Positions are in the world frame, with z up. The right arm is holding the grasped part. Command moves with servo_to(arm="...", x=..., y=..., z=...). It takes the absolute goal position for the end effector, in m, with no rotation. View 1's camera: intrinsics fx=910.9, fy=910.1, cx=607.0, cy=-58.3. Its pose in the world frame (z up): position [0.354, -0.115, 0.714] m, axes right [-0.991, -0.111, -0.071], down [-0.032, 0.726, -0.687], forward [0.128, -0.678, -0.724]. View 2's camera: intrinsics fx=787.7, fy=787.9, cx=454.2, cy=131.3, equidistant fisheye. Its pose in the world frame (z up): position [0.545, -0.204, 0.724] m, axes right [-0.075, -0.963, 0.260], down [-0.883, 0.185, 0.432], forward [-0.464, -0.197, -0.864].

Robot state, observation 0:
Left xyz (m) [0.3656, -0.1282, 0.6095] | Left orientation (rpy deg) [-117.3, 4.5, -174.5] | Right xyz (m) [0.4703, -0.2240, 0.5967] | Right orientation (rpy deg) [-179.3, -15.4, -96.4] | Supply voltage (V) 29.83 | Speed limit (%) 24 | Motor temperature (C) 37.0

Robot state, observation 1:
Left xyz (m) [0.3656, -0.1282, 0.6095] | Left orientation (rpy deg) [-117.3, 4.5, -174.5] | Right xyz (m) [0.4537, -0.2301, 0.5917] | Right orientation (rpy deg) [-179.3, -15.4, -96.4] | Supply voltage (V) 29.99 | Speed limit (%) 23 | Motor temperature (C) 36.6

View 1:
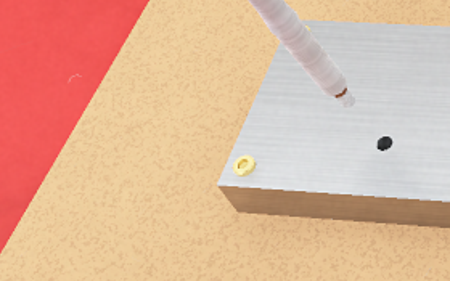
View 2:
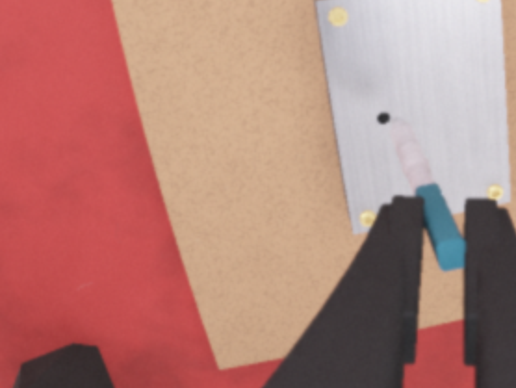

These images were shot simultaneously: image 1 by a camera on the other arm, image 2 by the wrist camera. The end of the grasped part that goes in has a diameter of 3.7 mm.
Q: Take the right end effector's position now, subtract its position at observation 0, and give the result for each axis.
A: [-0.0166, -0.0061, -0.0050]
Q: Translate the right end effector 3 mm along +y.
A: servo_to(arm="right", x=0.4537, y=-0.2271, z=0.5917)
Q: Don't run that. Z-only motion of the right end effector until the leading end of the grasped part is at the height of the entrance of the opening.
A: servo_to(arm="right", x=0.4537, y=-0.2301, z=0.5758)
